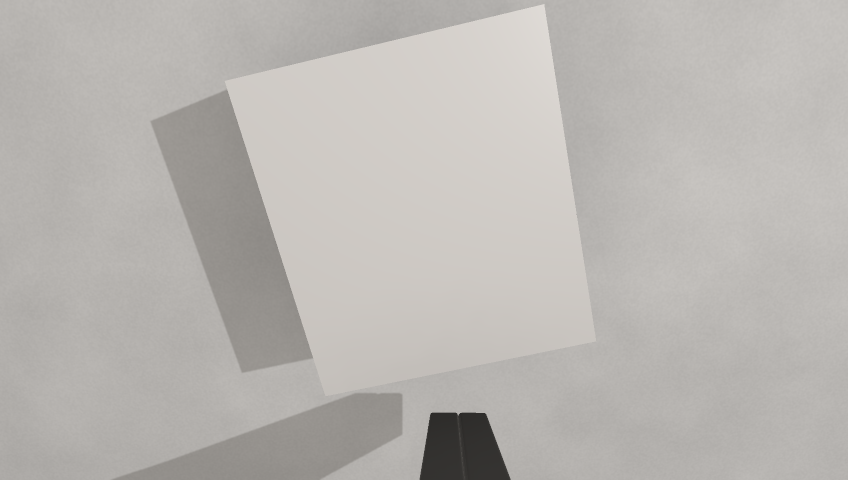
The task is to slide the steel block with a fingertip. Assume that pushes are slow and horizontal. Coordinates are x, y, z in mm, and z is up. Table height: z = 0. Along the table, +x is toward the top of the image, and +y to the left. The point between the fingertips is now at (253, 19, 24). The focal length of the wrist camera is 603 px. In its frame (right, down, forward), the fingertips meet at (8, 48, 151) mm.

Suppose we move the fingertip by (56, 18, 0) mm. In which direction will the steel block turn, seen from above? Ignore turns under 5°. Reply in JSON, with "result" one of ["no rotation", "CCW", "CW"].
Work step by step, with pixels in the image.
The push goes from (457, 433) to (378, 219).
In the image, it goes mostly up.
The center of mass is at (423, 199). Projected to the push's height, it's at (423, 207).
The push's line passes left of the center of mass.
Pushing up, left of the center of mass, turns it clockwise.
Answer: {"result": "CW"}

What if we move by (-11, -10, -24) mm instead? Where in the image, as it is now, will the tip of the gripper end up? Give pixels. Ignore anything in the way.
(486, 414)
